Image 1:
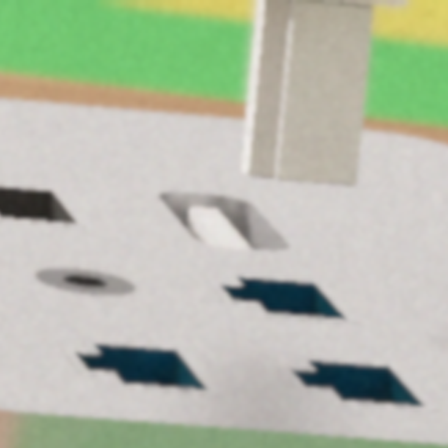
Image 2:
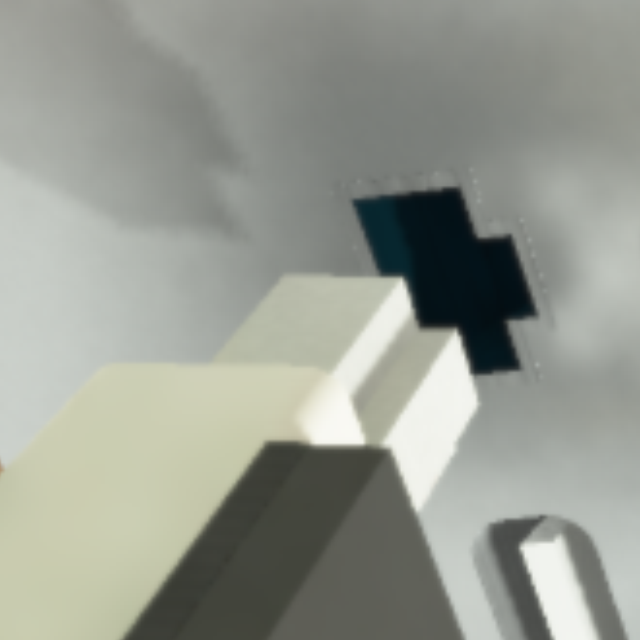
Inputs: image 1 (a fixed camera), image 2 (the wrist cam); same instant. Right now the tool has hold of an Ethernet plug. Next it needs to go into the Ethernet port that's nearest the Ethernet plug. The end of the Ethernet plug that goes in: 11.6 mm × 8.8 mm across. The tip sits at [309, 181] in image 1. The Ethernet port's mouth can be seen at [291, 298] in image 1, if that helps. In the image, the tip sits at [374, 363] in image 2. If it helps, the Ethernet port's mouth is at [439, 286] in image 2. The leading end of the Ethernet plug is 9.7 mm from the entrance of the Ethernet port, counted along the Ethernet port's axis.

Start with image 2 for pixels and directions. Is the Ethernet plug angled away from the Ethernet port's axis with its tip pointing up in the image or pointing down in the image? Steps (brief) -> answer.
Tip at [374, 363]
10 mm back along its center line: [310, 454]
If it were straight, that would be at [294, 422]
The difference has a component of 34.7 px down in the image
At about 17.88 px/mm, that's 34.7 / 17.88 = 1.9 mm
Its rear end leans asin(1.9 / 10) = 11° that way, so its tip points up in the image
Answer: Up

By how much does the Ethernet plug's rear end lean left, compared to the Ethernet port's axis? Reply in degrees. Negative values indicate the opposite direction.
-2

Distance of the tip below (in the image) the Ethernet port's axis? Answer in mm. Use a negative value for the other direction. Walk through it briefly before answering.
Tip at [374, 363], Ethernet port at [439, 286]
Gap along the axis ≈ 9.7 mm
Pushed straight in, it lands at [441, 314]
Its miss has a component of 28.7 px down in the image
Scale that way ≈ 15.71 px/mm
Offset = 28.7 / 15.71 = 1.8 mm
Answer: +1.8

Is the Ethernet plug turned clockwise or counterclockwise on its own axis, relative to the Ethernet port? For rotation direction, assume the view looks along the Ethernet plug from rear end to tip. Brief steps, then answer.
Across its tip, its midline runs from [298, 362] to [450, 364]
Matched to the Ethernet port, that would run from [303, 372] to [446, 354]
So it's rolled about 9° clockwise
Answer: Clockwise
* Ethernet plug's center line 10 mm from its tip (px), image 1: [321, 61]
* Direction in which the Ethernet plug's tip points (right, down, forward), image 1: [-0.08, 0.98, 0.17]
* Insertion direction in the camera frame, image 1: [-0.12, 0.93, 0.35]
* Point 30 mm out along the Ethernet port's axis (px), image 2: [189, 461]
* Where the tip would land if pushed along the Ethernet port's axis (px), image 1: [292, 293]

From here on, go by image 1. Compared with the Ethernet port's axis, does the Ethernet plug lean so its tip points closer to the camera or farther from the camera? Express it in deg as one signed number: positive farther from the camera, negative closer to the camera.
-11

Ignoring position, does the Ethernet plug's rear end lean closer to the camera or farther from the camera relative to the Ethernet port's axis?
Farther
